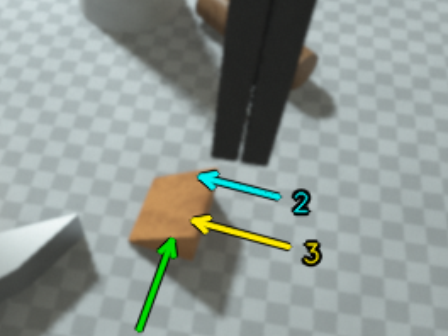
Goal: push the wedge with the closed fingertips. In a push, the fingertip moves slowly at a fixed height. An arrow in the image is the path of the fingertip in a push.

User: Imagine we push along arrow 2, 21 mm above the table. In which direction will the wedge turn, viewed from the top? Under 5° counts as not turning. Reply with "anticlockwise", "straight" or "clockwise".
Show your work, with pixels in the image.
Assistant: The push goes from (277, 196) to (201, 176).
In the image, it goes mostly left.
The center of mass is at (181, 212). Projected to the push's height, it's at (181, 201).
The push's line passes above the center of mass.
Pushing left, above the center of mass, turns it counterclockwise.
Answer: anticlockwise
